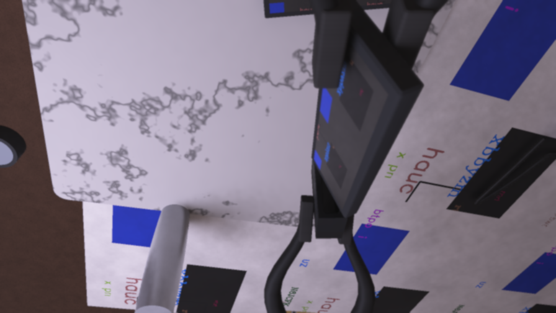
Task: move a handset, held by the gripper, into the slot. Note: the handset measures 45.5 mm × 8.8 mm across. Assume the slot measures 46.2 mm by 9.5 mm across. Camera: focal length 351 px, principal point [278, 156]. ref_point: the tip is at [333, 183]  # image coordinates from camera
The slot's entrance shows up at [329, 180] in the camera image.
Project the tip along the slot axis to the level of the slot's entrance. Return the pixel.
[331, 192]

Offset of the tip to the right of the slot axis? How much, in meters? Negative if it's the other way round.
+0.0029

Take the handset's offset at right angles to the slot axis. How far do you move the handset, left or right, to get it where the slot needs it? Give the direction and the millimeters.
2.9 mm left

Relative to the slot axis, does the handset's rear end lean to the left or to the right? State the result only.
Right

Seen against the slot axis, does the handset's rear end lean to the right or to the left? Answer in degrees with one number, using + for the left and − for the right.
-2

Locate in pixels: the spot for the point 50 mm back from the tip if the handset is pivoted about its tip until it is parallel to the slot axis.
[341, 135]

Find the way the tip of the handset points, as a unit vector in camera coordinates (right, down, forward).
[0.04, 0.45, 0.89]

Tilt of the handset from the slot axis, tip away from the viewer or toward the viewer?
Away

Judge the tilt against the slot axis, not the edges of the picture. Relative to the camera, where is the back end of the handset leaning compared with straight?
Toward the camera

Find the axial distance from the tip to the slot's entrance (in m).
0.0110 m

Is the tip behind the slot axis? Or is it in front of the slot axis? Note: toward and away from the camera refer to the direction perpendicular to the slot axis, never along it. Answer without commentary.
In front

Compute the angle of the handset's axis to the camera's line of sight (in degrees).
23 deg

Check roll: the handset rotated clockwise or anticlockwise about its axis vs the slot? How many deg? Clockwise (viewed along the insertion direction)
Anticlockwise, 24 deg

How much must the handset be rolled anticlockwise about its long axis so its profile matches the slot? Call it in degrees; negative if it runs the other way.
-24

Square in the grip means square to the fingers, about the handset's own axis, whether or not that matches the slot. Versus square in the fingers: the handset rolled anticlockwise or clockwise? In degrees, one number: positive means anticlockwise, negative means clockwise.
+24

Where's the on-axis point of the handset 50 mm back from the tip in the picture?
[343, 145]

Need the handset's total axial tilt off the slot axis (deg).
7 deg
